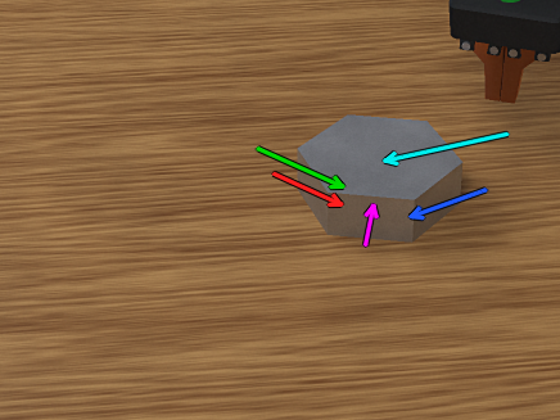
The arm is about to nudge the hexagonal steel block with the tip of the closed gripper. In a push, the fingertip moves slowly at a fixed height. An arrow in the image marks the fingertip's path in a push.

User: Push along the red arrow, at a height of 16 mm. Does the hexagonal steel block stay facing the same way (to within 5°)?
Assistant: No.
